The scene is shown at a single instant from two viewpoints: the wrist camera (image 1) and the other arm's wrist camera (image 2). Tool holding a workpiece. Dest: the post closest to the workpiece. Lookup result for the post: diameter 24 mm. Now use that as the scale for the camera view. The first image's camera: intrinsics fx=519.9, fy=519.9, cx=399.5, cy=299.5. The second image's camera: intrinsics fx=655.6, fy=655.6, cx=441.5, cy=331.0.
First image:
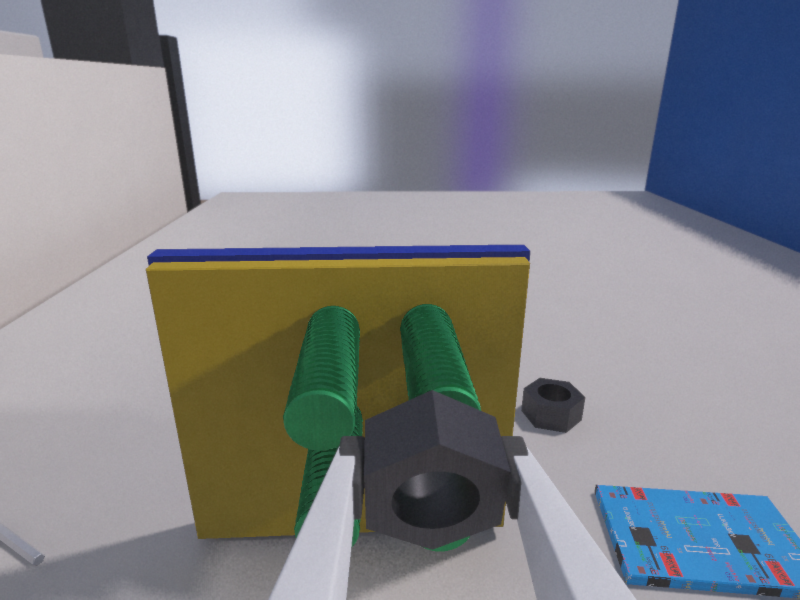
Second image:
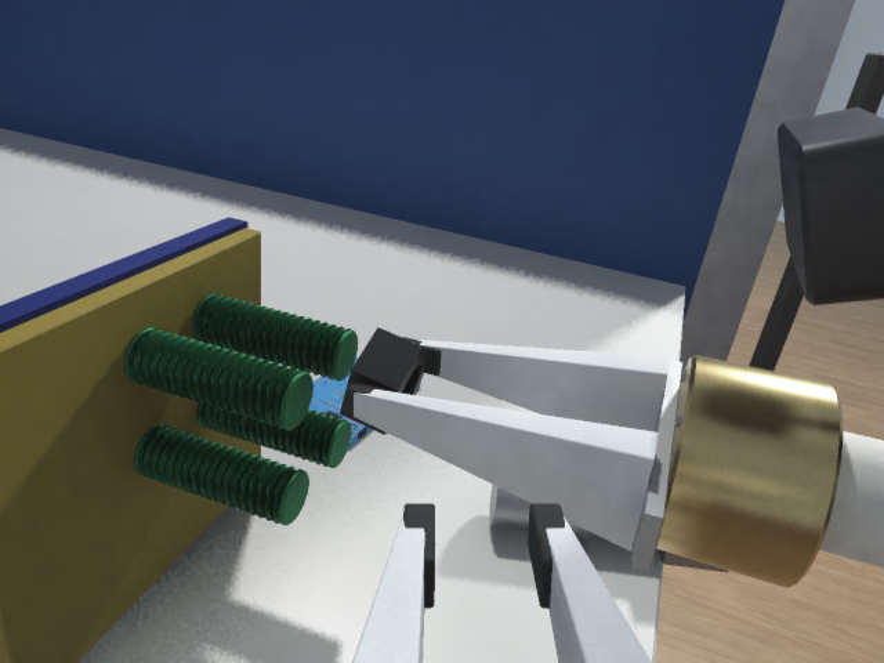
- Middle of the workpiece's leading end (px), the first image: (429, 444)
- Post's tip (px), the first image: (447, 419)
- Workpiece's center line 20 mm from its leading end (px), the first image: (435, 500)
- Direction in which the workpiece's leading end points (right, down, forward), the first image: [-0.04, -0.53, 0.85]
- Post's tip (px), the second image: (347, 356)
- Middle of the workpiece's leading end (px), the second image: (365, 371)
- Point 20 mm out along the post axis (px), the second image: (389, 367)
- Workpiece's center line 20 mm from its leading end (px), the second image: (407, 390)
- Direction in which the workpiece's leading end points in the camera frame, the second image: [-0.90, -0.39, 0.16]
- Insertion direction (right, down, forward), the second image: [-0.94, -0.24, 0.23]
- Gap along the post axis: 11.9 mm
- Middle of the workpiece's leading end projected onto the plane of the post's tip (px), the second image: (339, 364)
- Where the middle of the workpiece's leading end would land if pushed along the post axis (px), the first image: (425, 421)
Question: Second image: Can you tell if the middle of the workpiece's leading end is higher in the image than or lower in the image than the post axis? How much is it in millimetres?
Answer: Lower, 4.2 mm
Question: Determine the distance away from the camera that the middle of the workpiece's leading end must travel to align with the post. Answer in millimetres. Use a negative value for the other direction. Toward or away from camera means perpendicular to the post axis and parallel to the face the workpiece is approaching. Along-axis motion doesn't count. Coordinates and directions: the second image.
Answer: 5.9
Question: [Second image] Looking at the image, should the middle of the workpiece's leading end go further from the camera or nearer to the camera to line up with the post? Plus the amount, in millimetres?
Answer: Further, 5.9 mm
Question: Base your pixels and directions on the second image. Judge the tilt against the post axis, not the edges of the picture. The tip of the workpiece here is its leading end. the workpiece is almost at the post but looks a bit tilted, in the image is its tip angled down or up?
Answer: its tip is angled up.
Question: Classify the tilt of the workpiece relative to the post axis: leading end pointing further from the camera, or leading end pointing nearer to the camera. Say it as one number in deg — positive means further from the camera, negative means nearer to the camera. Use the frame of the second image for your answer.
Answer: -5
